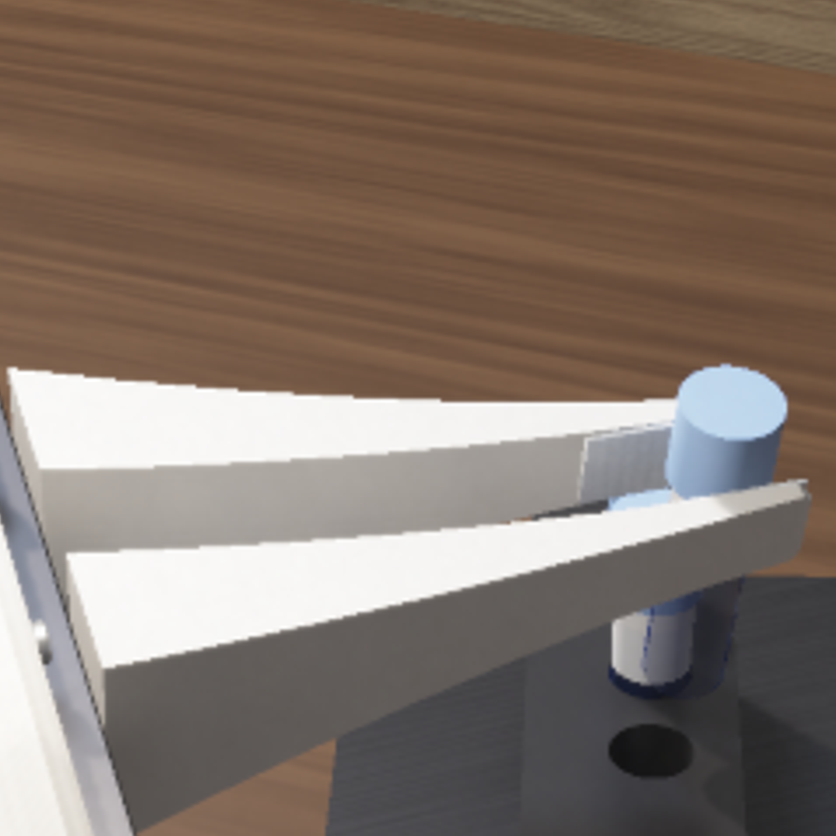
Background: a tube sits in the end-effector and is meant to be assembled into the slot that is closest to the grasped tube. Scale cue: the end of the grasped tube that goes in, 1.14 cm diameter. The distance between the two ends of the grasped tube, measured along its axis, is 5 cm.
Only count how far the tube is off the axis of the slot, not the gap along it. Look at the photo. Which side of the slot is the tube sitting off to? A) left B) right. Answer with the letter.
B

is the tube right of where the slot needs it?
yes

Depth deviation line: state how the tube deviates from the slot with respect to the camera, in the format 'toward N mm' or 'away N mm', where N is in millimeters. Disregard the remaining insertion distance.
away 1.5 mm

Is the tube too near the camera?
No

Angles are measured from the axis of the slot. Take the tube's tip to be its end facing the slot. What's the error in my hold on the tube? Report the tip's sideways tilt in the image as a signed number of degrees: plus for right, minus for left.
-4°

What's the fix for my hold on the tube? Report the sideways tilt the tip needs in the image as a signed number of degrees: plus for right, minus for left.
4°

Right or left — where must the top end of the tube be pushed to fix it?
It must be pushed to the left.

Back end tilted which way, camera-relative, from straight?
Toward the camera.

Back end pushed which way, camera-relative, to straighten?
Away from the camera.
